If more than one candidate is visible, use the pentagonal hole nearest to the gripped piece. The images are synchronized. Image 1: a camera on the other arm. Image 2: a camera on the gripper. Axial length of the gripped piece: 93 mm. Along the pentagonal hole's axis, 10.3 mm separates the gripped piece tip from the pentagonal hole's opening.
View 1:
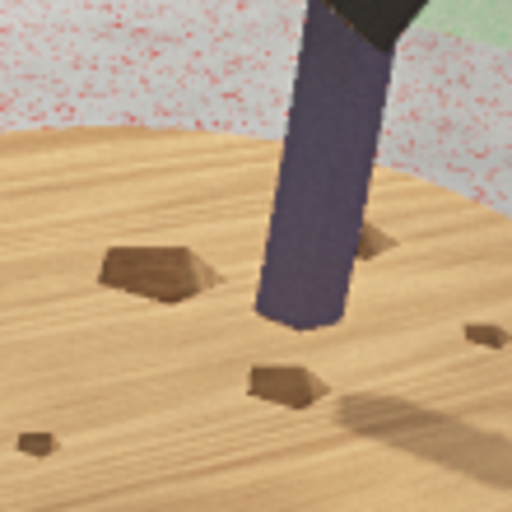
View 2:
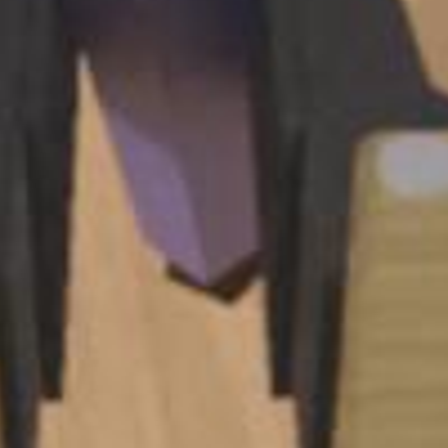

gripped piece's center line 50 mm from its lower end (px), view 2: [168, 26]
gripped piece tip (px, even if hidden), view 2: [206, 224]
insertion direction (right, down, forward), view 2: [0.02, 0.37, 0.93]
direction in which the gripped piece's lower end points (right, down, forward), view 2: [0.10, 0.46, 0.88]
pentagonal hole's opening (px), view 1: [287, 385]
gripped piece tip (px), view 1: [295, 316]
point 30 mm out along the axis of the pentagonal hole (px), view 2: [229, 186]
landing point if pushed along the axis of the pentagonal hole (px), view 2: [204, 243]
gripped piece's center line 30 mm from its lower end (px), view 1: [334, 109]
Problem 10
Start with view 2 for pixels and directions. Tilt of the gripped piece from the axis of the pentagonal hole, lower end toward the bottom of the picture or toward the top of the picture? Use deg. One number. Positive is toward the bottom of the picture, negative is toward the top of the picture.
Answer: 6
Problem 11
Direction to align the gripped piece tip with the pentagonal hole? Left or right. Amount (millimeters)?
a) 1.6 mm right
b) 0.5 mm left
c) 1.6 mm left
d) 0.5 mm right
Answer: a
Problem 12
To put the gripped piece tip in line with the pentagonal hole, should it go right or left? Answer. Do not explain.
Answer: right
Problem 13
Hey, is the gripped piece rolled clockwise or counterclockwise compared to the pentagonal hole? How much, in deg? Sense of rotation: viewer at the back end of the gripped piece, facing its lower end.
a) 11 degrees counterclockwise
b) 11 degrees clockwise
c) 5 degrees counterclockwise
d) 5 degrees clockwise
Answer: b
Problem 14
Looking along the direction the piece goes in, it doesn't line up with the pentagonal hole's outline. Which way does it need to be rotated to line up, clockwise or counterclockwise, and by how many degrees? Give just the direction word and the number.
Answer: counterclockwise 11
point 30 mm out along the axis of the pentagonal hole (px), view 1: [314, 192]
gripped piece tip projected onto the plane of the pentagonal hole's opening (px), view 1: [286, 379]
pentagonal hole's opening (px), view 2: [219, 247]
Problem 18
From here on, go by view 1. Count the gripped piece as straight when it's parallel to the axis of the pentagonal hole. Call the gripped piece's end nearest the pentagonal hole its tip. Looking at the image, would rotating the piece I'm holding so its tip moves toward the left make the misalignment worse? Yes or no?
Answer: Yes
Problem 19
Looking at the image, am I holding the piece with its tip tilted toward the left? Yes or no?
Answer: Yes
